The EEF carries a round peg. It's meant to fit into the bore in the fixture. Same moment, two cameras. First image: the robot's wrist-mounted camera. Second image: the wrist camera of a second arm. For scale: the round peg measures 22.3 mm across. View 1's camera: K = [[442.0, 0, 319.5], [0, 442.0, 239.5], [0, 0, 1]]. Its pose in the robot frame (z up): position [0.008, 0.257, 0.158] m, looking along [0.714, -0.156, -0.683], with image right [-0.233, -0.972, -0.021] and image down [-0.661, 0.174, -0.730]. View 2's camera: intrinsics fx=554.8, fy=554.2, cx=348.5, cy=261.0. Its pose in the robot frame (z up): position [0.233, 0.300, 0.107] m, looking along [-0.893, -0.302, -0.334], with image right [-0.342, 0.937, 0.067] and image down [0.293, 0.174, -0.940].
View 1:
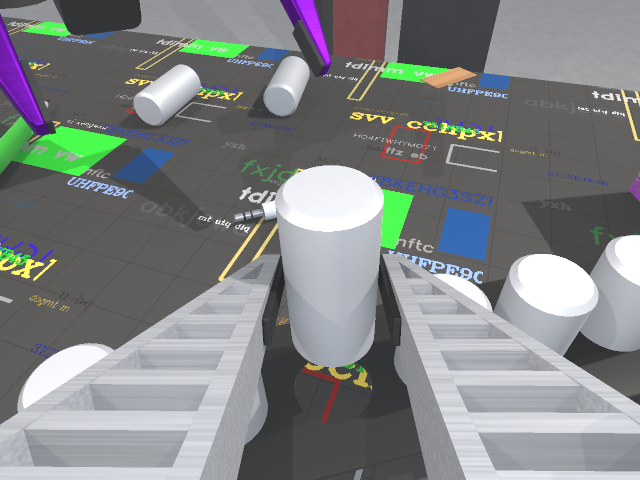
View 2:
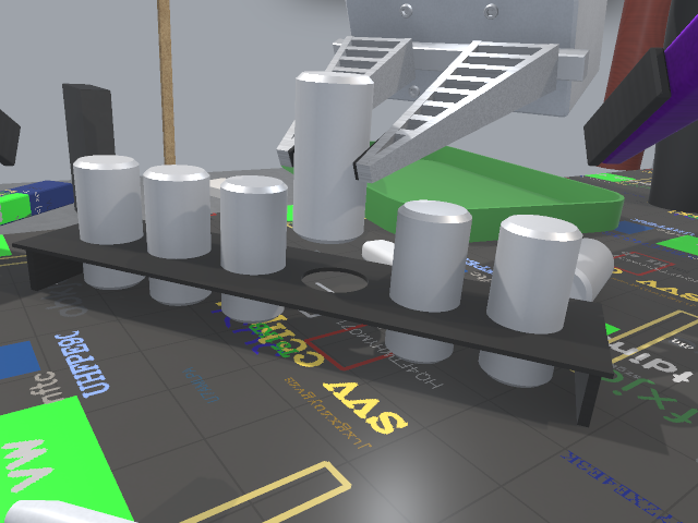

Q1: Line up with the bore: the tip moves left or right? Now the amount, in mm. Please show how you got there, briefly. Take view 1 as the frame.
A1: Tip at (332, 335), bore at (333, 385)
Gap along the axis ≈ 17.1 mm
Pushed straight in, it lands at (332, 368)
Its miss has a component of 0.4 px left
Scale that way ≈ 3.39 px/mm
Offset = 0.4 / 3.39 = 0.1 mm
=> Right, 0.1 mm

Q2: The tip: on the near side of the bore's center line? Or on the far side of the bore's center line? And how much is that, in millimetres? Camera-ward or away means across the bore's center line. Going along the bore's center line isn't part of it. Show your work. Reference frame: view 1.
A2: View 1: tip at (332, 335), bore at (333, 385)
View 2: tip at (328, 233), bore at (334, 279)
Let g be the gap along the axis, d the offset away from view 1's camera, and s the offset to the right in view 1
s ≈ -0.1 mm
In view 1 it looks 13.0 mm out along the axis: 0.48 g + 0.88 d = 13.0
In view 2 it looks 14.2 mm out along the axis: 0.93 g - 0.3 d + 0.21 s = 14.2
Solving: g = 17.1 mm, d = 5.5 mm
=> Far side, 5.5 mm

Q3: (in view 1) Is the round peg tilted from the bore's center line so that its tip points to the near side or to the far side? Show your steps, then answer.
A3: Tip at (332, 335)
30 mm back along its center line: (330, 254)
If it were straight, that would be at (332, 258)
The difference has a component of 3.7 px to the far side
At about 3.11 px/mm, that's 3.7 / 3.11 = 1.2 mm
Its back end leans asin(1.2 / 30) = 2° that way, so its tip points to the near side
=> Near side
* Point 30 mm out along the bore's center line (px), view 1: (333, 323)
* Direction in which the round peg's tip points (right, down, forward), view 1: [0.04, 0.76, 0.65]
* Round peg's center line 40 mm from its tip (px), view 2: (334, 102)
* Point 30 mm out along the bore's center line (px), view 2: (340, 191)
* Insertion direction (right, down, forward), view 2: [-0.07, 0.94, 0.33]
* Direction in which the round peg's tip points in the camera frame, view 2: [-0.06, 0.93, 0.37]
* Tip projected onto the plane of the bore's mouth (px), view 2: (325, 283)

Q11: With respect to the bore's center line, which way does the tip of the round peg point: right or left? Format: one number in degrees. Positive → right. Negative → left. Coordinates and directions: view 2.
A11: 1

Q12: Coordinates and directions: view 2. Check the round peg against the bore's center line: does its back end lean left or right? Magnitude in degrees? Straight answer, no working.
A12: Left, 1°
